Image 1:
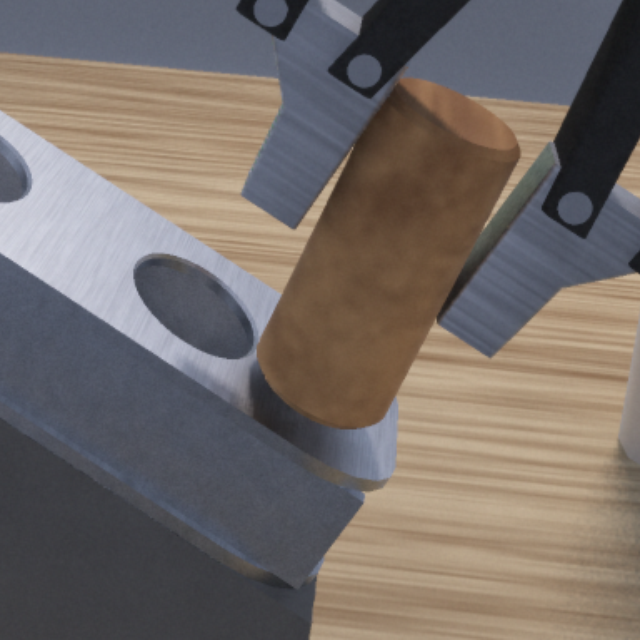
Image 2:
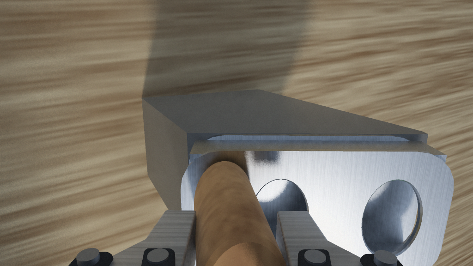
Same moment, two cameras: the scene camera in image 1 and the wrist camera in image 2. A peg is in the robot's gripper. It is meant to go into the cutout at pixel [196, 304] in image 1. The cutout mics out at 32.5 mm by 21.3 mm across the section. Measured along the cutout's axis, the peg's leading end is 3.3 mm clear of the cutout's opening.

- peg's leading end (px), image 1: (318, 382)
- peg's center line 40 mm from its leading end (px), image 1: (439, 143)
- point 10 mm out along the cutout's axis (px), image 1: (232, 252)
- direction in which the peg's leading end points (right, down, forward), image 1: [-0.38, 0.87, 0.31]
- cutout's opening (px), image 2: (279, 219)
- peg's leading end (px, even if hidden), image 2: (223, 202)
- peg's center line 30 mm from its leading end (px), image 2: (235, 256)
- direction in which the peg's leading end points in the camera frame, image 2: [-0.14, -0.28, 0.95]
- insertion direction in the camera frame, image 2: [0.01, -0.28, 0.96]
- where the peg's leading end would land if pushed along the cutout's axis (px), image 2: (224, 197)
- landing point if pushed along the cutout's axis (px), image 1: (306, 400)

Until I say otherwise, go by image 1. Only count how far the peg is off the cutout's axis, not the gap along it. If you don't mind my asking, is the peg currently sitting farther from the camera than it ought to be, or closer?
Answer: closer

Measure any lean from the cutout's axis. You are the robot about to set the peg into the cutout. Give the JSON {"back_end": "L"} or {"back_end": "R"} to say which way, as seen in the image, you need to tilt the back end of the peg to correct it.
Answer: {"back_end": "R"}
